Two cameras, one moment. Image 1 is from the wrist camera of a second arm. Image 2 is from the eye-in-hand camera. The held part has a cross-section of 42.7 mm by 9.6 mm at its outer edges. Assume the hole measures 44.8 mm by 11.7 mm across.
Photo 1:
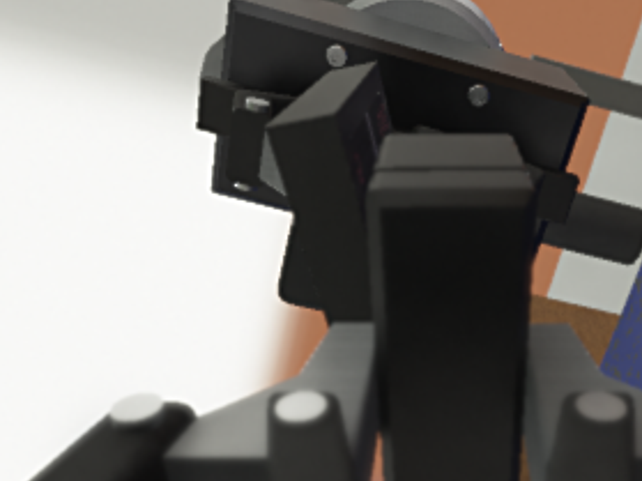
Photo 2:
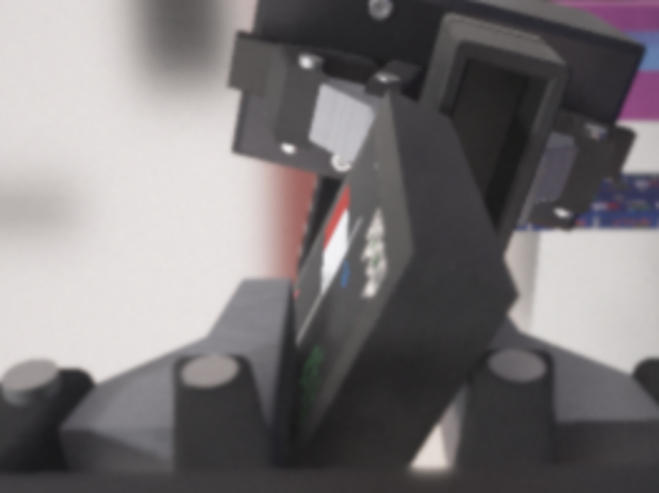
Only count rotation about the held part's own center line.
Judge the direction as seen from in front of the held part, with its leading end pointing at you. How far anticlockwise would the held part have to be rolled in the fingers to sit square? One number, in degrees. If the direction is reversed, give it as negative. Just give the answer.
-25.7
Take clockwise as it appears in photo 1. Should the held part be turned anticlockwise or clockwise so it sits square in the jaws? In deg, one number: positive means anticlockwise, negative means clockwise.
-25.7
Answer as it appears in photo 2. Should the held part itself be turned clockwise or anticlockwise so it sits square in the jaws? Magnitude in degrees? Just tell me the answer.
25.7° anticlockwise
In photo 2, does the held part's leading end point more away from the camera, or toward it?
away
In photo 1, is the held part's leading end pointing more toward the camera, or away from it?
toward
